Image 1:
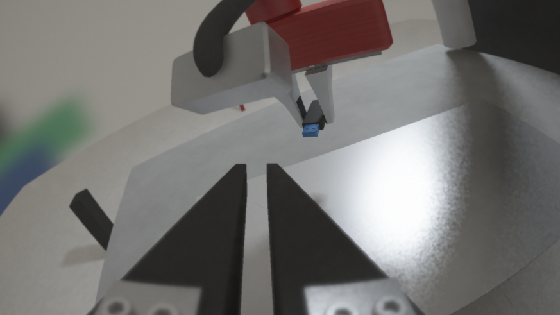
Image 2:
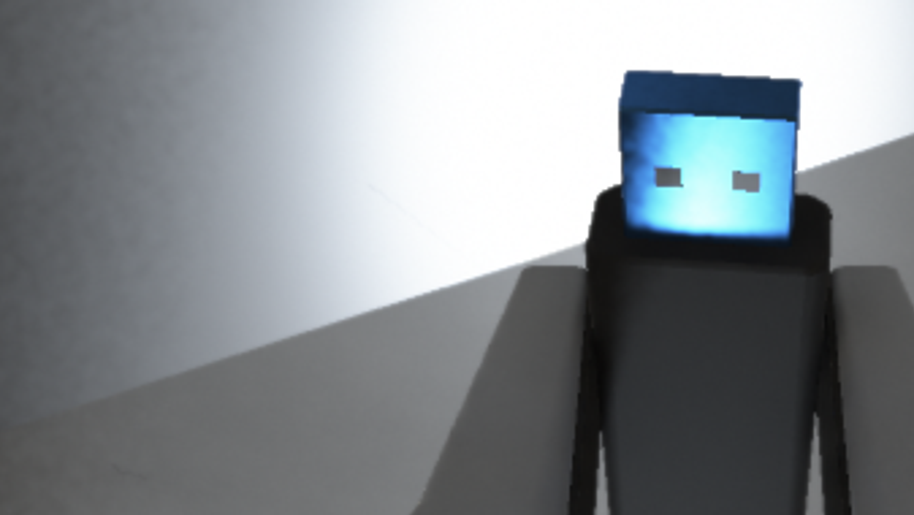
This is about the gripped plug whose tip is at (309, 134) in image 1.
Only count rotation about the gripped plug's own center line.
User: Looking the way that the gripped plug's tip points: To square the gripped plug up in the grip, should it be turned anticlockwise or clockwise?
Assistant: clockwise
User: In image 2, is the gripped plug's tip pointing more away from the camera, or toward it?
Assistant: toward
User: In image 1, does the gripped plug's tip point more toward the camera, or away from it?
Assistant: toward
